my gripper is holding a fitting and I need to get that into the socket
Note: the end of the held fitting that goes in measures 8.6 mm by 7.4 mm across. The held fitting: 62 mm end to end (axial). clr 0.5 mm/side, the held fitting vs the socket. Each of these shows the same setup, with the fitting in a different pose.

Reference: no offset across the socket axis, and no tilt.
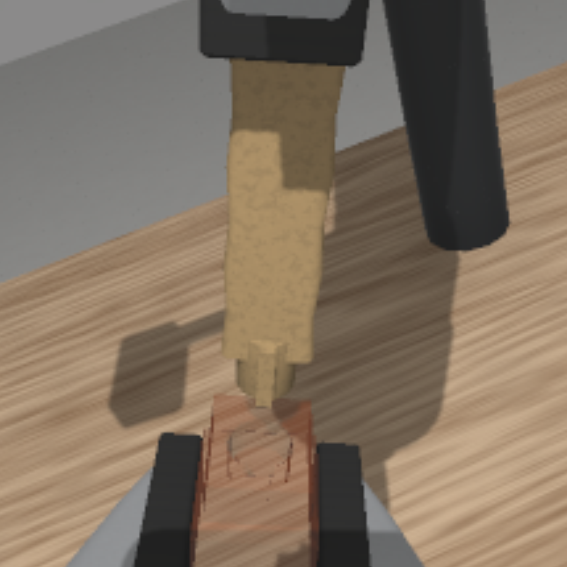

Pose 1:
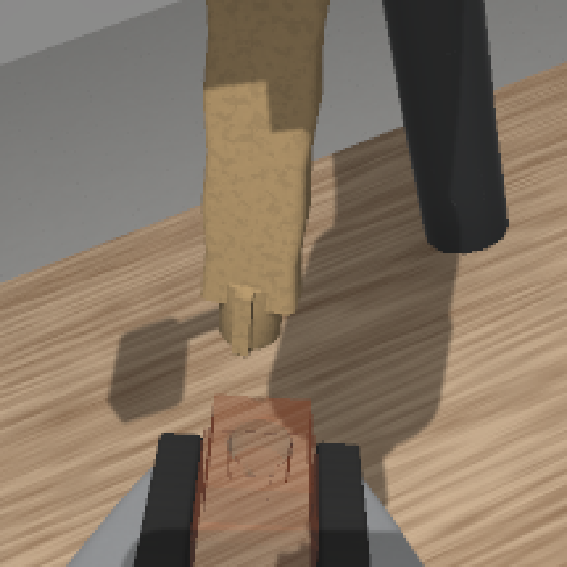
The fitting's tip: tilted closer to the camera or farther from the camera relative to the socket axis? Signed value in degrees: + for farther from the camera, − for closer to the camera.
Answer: +2.6
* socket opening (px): (260, 440)

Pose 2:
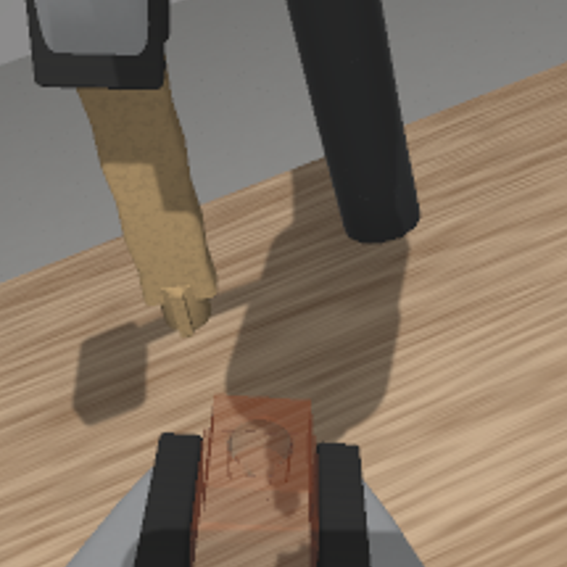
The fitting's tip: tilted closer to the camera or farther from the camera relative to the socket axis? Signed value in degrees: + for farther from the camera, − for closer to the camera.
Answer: +6.4
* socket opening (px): (260, 440)

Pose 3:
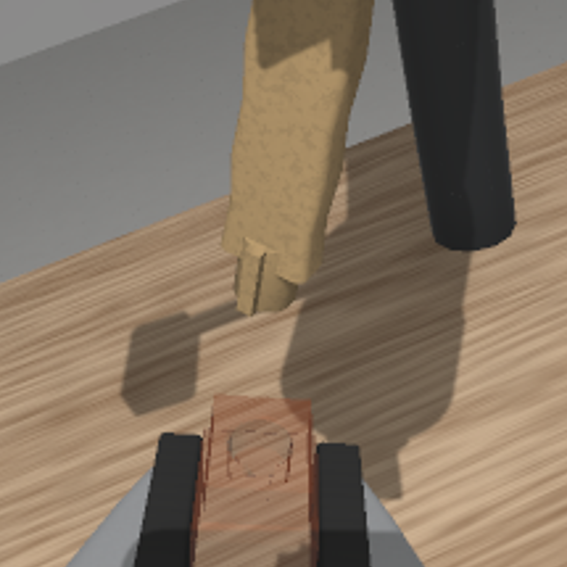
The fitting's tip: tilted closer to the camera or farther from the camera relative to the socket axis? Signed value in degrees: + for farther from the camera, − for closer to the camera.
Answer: +3.3
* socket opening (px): (260, 440)
